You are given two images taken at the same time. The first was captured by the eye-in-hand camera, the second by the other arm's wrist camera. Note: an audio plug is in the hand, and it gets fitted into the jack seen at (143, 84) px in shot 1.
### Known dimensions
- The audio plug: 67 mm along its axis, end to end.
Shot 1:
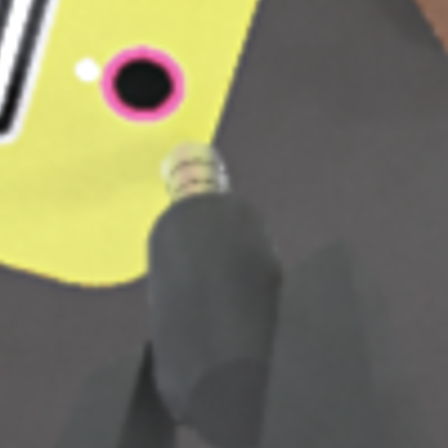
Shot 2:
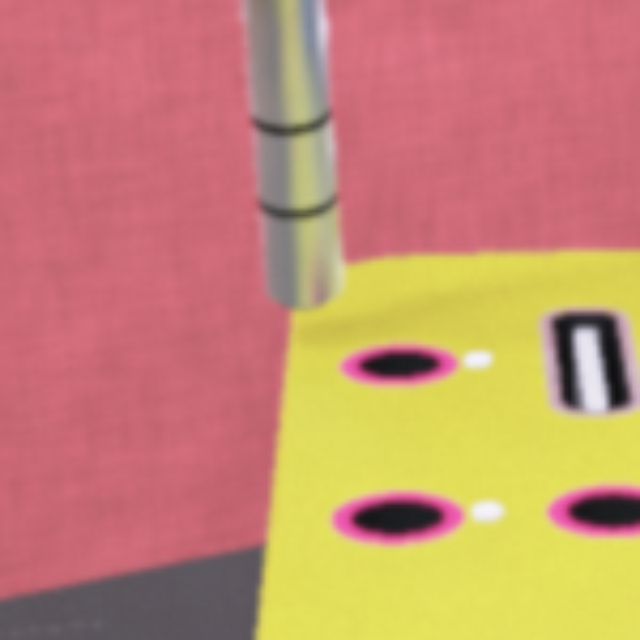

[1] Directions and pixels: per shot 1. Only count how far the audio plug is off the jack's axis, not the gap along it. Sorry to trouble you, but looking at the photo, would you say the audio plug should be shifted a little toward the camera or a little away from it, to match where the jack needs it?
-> toward
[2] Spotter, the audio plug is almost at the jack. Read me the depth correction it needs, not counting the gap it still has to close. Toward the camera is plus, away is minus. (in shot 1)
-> +7.5 mm
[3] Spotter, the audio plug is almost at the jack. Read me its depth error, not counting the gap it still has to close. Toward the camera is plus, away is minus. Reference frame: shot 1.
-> -7.5 mm
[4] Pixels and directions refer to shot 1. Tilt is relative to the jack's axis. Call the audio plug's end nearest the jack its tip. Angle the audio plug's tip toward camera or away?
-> toward
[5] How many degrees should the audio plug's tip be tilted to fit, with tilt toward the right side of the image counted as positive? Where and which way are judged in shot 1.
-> 4°
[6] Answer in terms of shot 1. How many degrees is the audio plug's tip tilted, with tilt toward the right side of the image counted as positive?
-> -4°
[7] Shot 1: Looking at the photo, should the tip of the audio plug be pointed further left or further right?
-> It should be pointed further right.
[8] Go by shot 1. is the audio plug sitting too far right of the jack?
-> yes
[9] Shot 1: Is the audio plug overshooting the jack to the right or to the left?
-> right
